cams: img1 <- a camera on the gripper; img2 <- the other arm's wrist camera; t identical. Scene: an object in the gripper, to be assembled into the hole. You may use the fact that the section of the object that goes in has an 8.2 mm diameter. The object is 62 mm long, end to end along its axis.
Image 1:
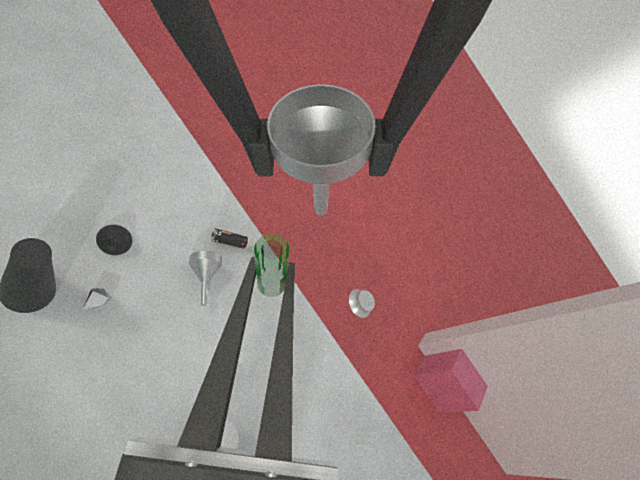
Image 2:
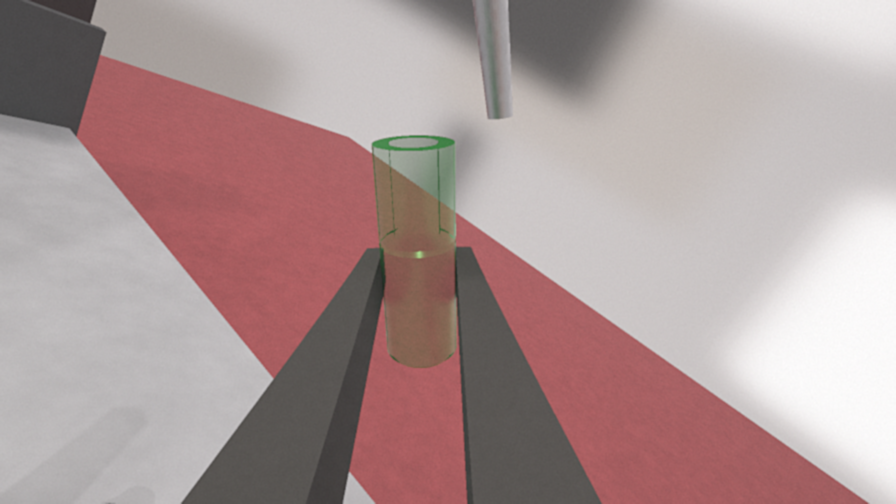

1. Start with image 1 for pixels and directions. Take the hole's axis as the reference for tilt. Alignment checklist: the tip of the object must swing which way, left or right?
left
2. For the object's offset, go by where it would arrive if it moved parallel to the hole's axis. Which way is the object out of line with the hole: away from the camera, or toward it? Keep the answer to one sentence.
It is out of line away from the camera.
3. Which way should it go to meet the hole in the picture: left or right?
Left
